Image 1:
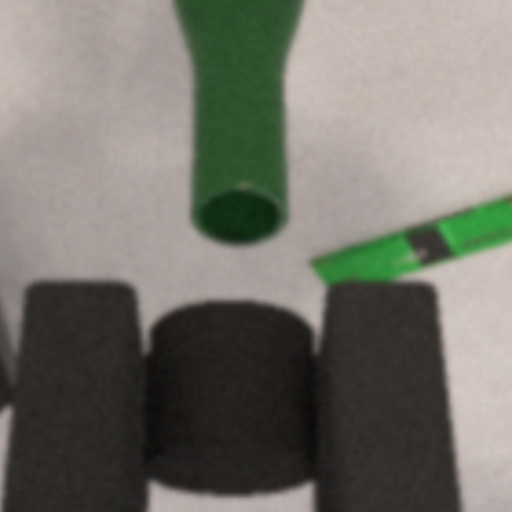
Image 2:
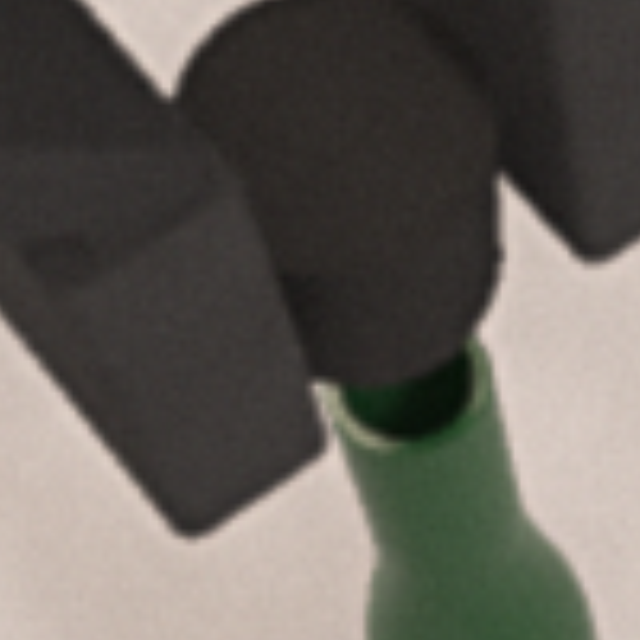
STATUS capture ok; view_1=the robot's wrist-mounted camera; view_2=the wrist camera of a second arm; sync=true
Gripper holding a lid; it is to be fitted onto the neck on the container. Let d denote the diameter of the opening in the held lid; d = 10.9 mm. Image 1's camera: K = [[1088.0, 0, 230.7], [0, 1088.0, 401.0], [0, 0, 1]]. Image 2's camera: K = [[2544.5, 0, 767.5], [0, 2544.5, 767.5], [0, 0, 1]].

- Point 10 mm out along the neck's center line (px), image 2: (380, 286)
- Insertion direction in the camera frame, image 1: [0.00, -0.87, 0.49]
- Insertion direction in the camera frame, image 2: [0.02, 0.37, 0.93]
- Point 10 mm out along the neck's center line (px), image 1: (240, 299)

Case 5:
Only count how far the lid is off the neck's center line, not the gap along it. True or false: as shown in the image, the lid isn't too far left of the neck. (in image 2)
False

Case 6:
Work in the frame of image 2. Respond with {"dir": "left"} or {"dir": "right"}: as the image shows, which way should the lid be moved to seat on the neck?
{"dir": "right"}
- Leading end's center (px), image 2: (356, 253)
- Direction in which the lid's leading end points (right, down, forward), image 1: [0.01, -0.94, 0.35]
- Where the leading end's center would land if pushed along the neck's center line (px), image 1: (231, 217)
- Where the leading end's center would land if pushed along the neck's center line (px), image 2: (395, 387)
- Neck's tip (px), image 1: (239, 217)
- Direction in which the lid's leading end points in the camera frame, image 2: [-0.07, 0.25, 0.96]

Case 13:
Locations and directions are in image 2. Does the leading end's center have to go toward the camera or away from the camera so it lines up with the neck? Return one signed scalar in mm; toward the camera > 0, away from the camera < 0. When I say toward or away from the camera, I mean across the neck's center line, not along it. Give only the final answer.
0

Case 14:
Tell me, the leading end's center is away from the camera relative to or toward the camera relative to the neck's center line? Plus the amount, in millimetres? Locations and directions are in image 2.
0 mm

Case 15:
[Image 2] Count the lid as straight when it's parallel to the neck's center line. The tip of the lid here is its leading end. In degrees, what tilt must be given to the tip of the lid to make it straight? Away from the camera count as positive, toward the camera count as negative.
-8°

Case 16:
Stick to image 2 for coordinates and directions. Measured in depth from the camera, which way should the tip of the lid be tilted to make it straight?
Toward the camera
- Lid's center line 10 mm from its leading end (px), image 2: (339, 162)
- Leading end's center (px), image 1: (231, 334)
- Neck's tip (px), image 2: (407, 380)

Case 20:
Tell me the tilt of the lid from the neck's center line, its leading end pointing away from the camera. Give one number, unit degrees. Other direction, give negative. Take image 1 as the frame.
-9
